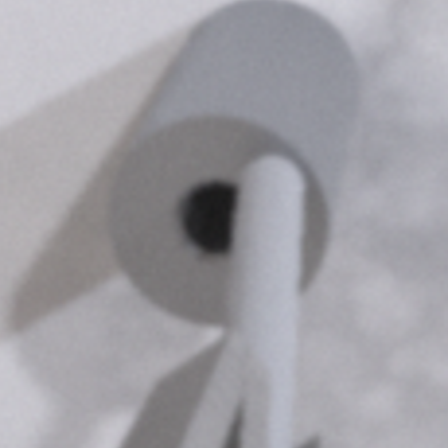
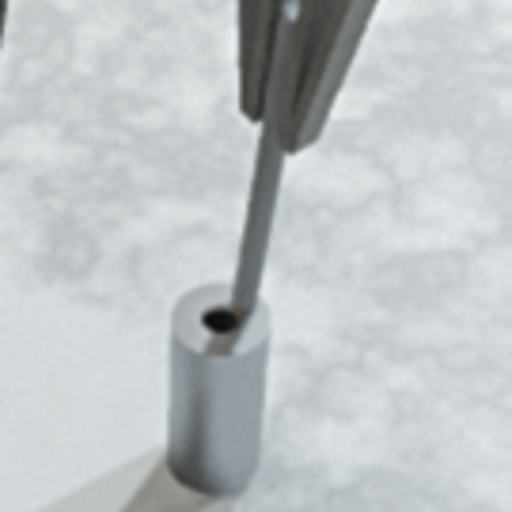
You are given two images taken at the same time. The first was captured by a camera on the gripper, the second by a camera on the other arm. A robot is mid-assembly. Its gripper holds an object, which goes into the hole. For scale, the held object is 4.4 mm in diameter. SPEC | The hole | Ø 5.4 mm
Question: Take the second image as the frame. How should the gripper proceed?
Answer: Swing the object's rear end 5° left and 3° farther from the camera, pivoting on its leading end. Move the object 3.4 mm left and 3.6 mm closer to the camera. Then guide it straight in.
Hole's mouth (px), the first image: x=217, y=222
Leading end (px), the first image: x=271, y=184
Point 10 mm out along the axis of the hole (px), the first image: x=196, y=279
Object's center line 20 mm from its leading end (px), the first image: x=260, y=321
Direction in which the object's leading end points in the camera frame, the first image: [0.03, -0.24, 0.97]
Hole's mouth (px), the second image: x=221, y=318
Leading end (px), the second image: x=244, y=301
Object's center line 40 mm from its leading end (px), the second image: x=284, y=83
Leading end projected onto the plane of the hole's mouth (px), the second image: x=244, y=302
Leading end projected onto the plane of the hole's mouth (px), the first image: x=272, y=182
